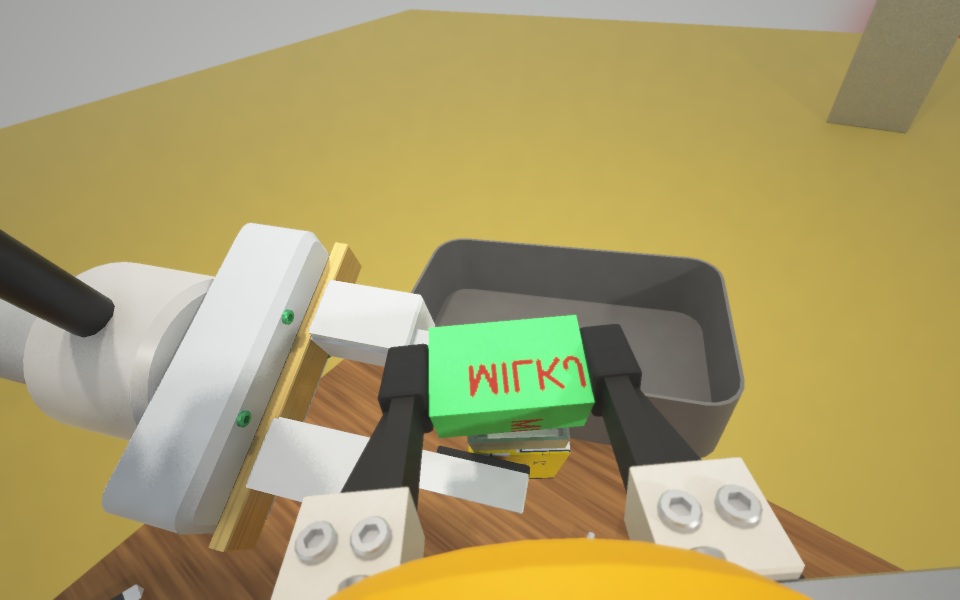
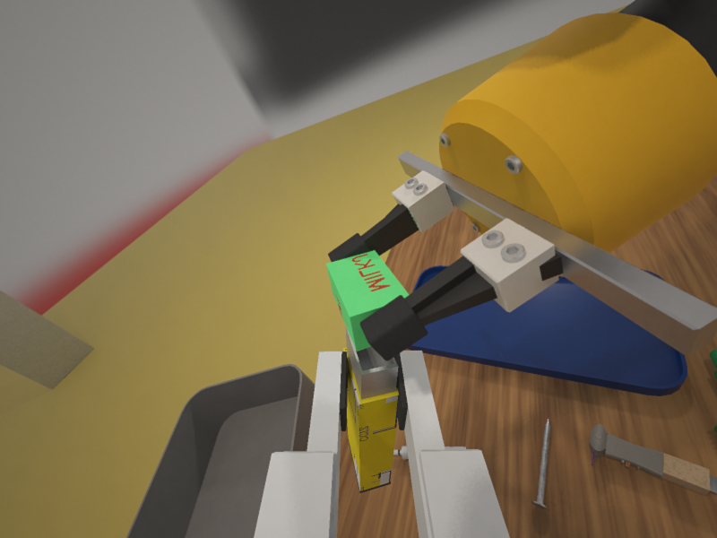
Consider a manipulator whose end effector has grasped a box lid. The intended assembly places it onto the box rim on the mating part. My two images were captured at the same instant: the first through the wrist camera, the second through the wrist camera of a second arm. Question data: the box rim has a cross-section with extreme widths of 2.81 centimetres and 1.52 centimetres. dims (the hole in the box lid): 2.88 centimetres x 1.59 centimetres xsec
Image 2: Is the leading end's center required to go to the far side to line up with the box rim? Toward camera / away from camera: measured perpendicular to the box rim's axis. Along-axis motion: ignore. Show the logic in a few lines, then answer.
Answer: Leading end at (368,312), box rim at (369,344)
Gap along the axis ≈ 20.4 mm
Pushed straight on, it lands at (368,348)
Its miss has a component of 4.2 px to the near side
Scale that way ≈ 1.81 px/mm
Offset = 4.2 / 1.81 = 2.3 mm
Answer: yes

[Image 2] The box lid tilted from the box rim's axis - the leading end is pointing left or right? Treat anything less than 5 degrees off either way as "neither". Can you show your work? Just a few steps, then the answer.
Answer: Leading end at (368,312)
10 mm back along its center line: (365,291)
If it were straight, that would be at (369,291)
The difference has a component of 3.2 px left
At about 2.73 px/mm, that's 3.2 / 2.73 = 1.2 mm
Its rear end leans asin(1.2 / 10) = 7° that way, so its leading end points right
Answer: right

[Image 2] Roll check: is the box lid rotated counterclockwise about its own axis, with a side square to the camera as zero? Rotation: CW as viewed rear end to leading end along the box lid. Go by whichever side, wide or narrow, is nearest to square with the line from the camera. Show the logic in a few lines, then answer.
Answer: Across its leading end, its midline runs from (343,320) to (393,304)
Square to the camera, that would run from (342,316) to (395,308)
So it's rolled about 14° counterclockwise
Answer: yes

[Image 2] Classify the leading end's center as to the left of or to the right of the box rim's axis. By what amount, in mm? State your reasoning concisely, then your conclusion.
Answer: Leading end at (368,312), box rim at (369,344)
Gap along the axis ≈ 20.4 mm
Pushed straight on, it lands at (368,348)
Its miss has a component of 1.4 px left
Scale that way ≈ 2.35 px/mm
Offset = 1.4 / 2.35 = 0.6 mm
Answer: left, 0.6 mm

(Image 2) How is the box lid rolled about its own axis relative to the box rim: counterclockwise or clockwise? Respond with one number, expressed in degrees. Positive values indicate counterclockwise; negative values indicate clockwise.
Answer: 3

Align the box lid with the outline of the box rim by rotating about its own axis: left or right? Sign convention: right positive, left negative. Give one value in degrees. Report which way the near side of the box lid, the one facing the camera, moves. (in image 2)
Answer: -3
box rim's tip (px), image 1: (516,413)
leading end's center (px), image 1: (507,390)
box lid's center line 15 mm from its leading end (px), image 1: (506,364)
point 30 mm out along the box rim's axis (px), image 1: (515,384)
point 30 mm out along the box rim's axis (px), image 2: (370,288)
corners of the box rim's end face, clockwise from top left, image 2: (345,324), (377,318), (398,366), (361,375)
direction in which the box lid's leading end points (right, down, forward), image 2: [0.13, 0.82, 0.55]
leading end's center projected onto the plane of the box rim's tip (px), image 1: (509,408)

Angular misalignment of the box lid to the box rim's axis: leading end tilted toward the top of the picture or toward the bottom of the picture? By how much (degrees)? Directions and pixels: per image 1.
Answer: down, 7 degrees

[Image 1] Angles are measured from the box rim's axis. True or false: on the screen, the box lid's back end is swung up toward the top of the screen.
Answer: True
